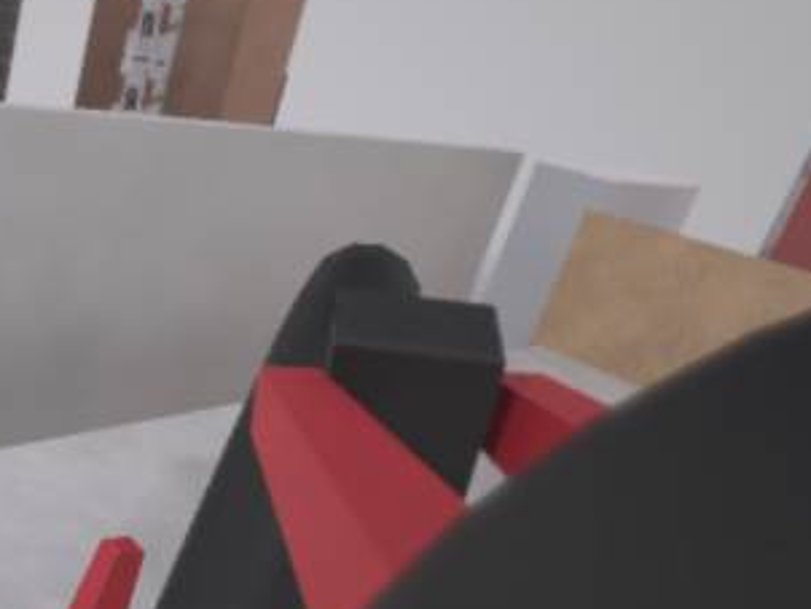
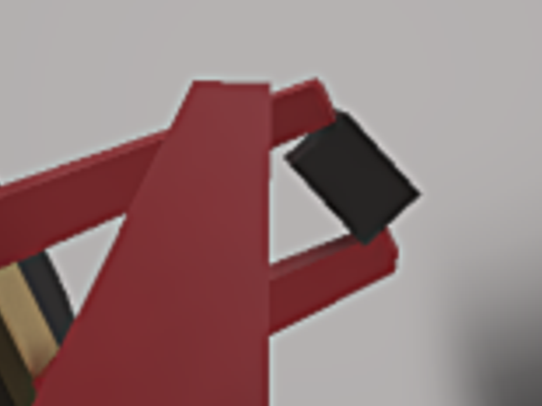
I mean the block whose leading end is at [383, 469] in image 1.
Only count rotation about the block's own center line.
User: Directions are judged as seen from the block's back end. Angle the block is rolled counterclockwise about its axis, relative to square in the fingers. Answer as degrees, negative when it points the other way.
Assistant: -18

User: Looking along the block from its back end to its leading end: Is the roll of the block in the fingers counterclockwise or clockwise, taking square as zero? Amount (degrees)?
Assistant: 18 deg clockwise
